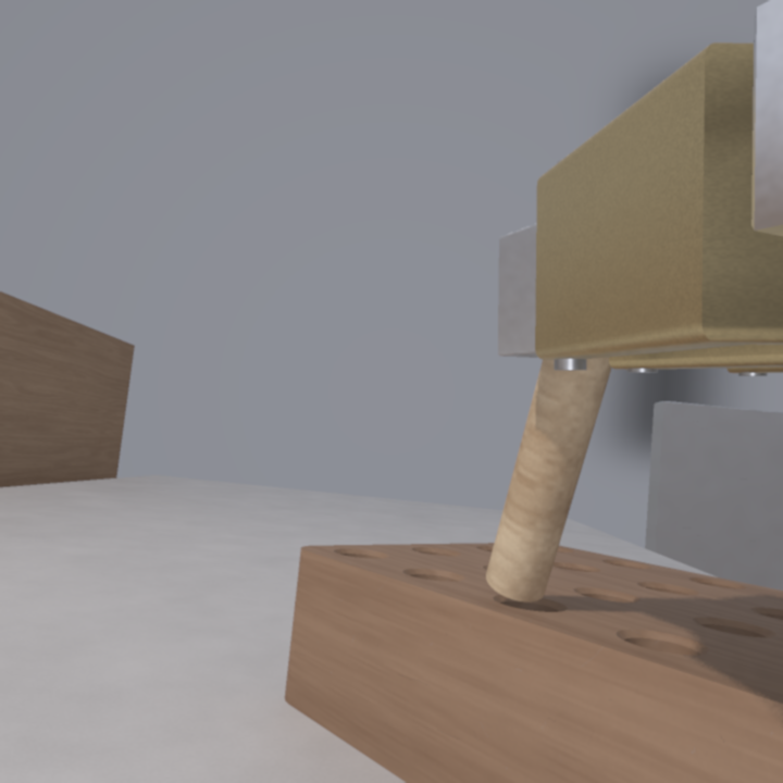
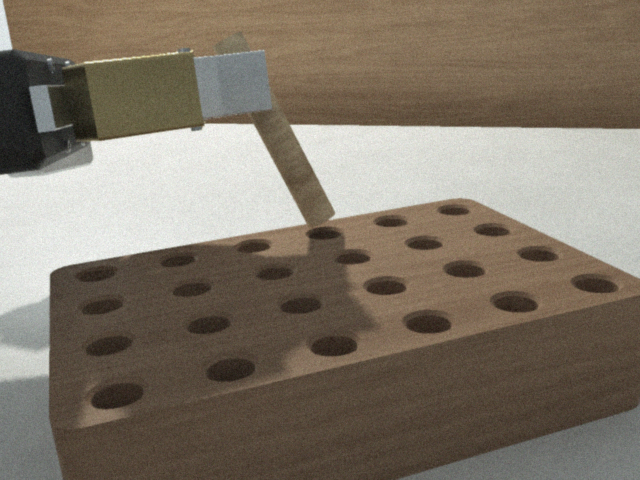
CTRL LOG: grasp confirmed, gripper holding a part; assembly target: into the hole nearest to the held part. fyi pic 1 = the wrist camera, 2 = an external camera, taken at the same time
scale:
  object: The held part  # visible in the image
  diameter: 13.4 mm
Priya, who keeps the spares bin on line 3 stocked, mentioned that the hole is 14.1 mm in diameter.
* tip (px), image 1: (515, 583)
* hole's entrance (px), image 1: (529, 602)
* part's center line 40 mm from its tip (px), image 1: (561, 419)
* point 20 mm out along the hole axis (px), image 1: (536, 514)
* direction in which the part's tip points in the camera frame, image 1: [-0.18, 0.93, 0.31]
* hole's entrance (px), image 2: (324, 232)
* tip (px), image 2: (321, 219)
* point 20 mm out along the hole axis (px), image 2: (321, 188)
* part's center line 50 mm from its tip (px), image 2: (267, 116)
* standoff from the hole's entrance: 4.5 mm
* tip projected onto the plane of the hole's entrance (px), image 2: (322, 229)
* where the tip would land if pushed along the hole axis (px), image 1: (513, 603)
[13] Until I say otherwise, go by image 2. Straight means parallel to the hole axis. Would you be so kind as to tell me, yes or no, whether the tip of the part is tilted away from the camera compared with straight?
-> No
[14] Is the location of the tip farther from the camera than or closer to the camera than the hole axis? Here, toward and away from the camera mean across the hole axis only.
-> farther
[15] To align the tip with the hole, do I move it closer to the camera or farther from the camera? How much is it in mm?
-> closer, 4.9 mm
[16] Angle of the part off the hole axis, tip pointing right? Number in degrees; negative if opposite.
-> 23
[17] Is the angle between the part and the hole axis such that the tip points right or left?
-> right
